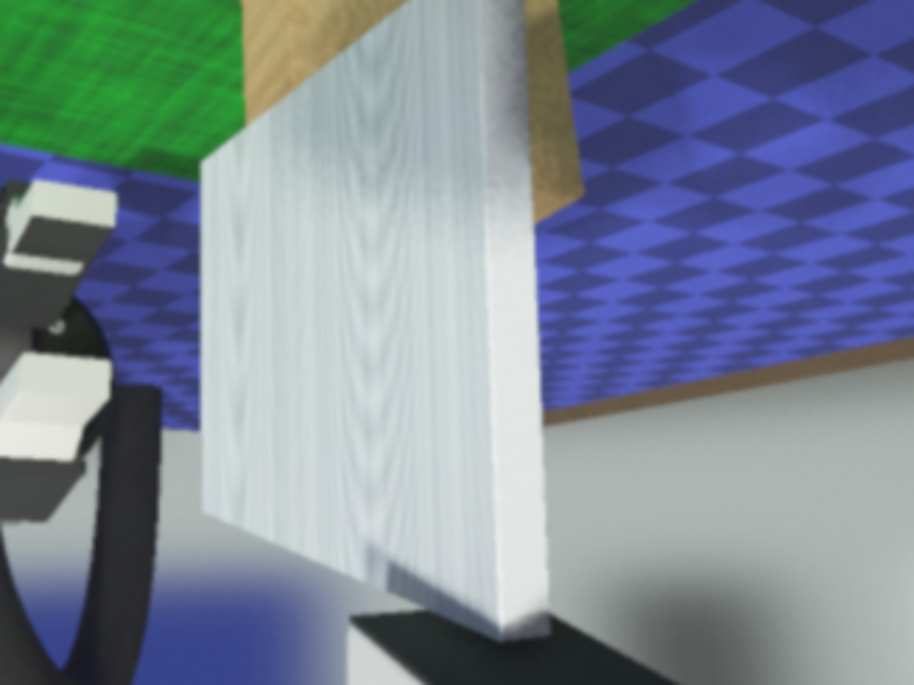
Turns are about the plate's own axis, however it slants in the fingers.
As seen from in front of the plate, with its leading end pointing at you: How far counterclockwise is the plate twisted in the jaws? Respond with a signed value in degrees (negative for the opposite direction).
0
